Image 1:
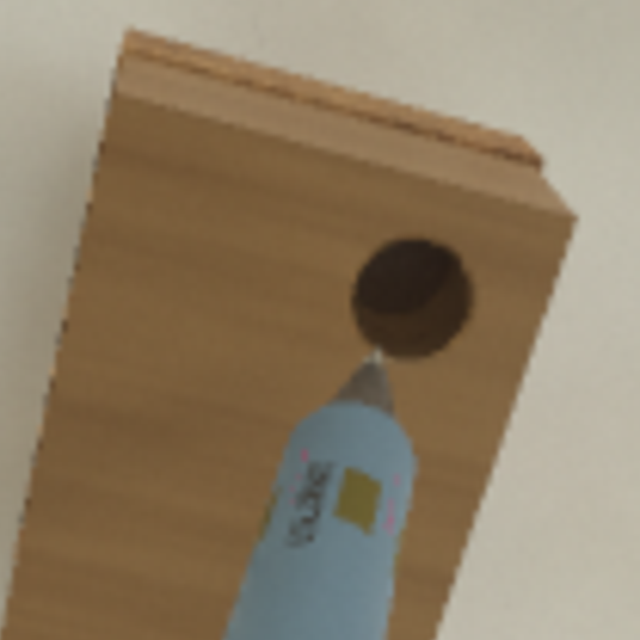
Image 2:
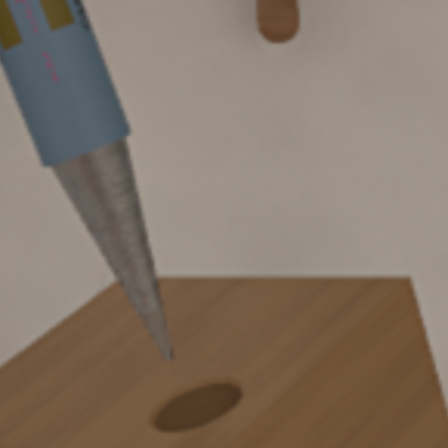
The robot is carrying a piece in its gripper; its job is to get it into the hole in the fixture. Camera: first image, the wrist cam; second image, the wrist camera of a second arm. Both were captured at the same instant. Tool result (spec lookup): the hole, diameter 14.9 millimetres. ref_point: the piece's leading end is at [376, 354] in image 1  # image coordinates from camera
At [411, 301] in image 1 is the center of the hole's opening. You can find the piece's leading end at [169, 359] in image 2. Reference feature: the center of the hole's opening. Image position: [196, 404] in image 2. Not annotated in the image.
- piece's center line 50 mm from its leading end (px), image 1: [332, 529]
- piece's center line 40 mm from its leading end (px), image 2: [71, 109]
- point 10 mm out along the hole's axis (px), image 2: [174, 349]
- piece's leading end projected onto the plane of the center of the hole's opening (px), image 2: [182, 391]
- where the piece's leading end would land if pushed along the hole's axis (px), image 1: [373, 342]
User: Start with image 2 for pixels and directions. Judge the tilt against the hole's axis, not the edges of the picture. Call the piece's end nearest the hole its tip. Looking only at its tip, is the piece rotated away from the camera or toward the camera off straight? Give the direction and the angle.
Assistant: Toward the camera, 11°
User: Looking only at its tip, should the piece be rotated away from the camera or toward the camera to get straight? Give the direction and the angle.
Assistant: Away from the camera, 11°
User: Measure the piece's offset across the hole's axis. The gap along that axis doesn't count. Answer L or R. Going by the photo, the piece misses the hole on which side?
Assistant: L
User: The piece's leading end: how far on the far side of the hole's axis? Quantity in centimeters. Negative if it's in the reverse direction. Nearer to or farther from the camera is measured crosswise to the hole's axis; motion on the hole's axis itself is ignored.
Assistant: 0.7
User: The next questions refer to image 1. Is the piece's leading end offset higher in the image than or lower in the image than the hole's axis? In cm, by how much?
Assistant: lower, 0.5 cm
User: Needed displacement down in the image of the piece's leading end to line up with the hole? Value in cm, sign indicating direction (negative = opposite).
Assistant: -0.5
